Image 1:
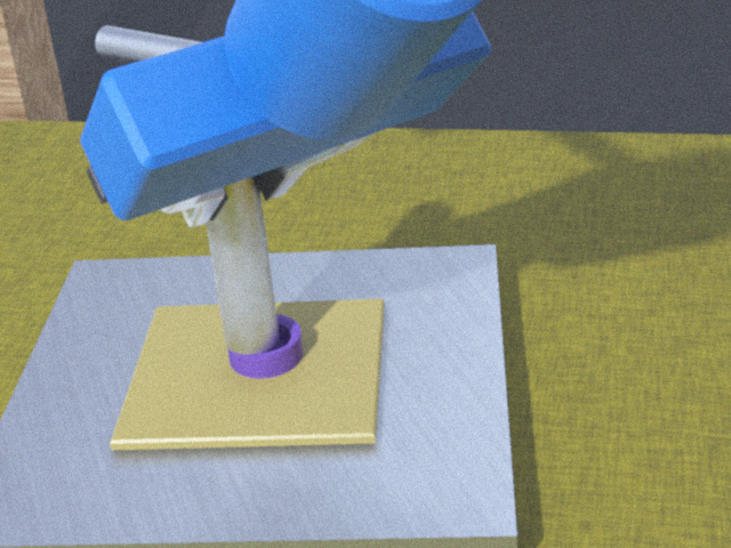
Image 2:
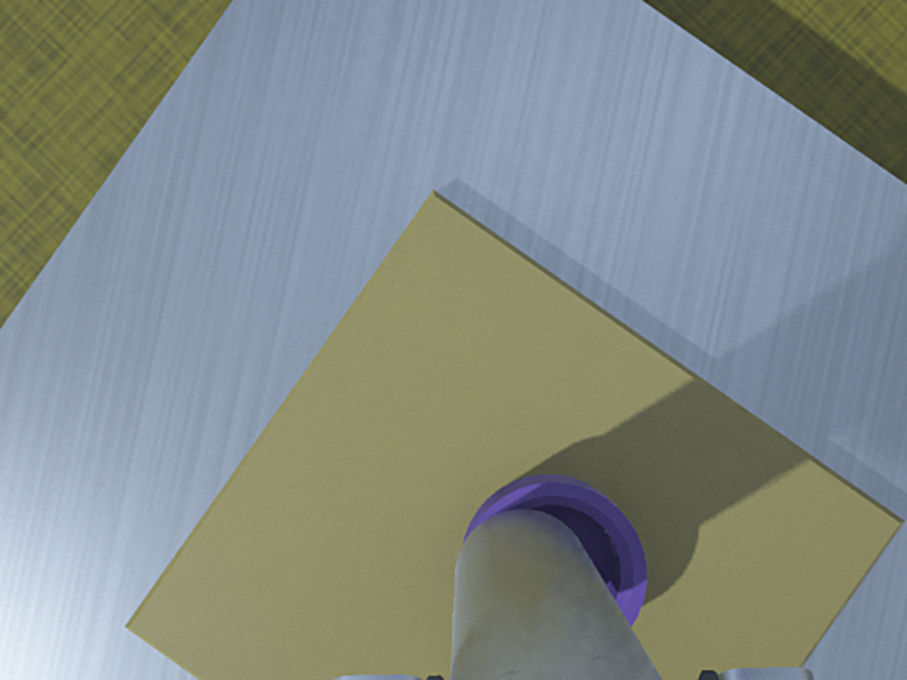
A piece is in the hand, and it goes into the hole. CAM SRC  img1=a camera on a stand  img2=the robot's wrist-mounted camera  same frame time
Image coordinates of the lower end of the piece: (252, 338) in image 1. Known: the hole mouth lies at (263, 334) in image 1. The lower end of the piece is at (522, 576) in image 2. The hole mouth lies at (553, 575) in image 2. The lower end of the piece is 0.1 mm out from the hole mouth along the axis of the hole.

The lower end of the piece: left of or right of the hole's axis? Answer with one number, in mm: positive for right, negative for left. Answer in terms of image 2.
-5.2
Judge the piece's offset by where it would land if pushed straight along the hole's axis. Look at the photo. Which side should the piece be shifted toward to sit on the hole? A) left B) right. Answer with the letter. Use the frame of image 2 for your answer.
B
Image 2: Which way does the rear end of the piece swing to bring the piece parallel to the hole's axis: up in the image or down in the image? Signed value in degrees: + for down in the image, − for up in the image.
0
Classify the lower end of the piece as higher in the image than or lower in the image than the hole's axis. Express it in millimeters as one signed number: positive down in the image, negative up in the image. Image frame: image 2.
+0.1
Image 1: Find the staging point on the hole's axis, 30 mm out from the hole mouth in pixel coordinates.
(254, 272)
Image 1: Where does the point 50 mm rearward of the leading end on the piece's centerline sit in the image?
(236, 233)
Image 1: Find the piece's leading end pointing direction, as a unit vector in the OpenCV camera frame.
[0.07, 0.85, 0.52]
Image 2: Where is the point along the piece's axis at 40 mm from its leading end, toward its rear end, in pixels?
(540, 649)
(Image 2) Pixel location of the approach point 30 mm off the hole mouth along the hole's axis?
(573, 626)
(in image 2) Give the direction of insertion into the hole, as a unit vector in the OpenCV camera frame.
[0.01, 0.01, 1.00]
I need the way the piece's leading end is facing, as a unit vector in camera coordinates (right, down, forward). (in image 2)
[0.01, 0.01, 1.00]
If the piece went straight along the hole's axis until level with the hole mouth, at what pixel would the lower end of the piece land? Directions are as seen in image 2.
(522, 576)
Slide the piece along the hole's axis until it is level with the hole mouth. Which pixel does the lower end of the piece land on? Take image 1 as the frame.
(252, 339)
